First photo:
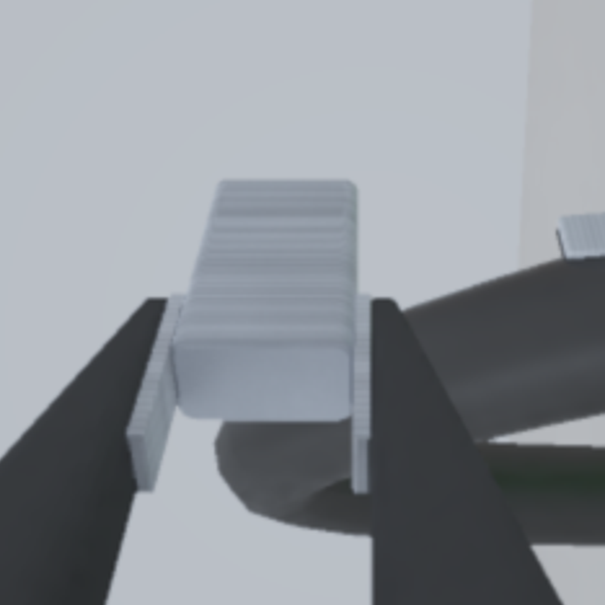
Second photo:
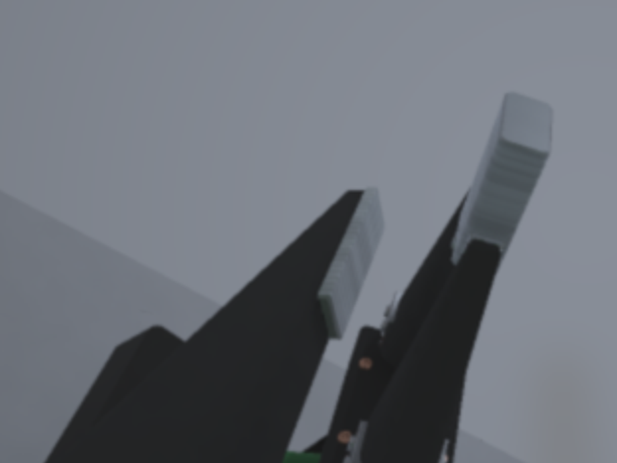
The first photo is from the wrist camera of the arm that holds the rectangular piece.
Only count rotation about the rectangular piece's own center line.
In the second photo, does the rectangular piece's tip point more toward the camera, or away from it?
toward

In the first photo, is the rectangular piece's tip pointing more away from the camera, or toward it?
away
